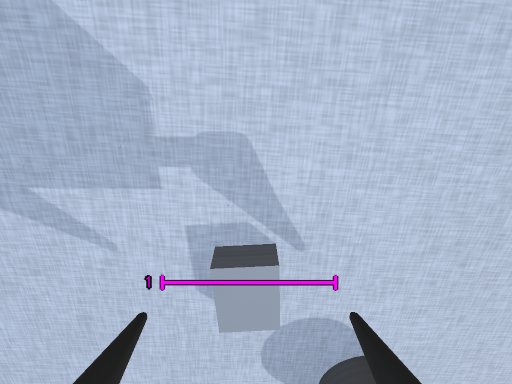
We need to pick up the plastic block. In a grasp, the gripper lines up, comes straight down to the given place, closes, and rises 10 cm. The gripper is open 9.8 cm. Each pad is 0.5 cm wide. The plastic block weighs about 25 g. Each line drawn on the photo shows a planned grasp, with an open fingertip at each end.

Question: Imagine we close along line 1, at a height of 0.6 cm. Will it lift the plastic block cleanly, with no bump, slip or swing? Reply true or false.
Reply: true

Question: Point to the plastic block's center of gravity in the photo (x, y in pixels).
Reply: [247, 288]
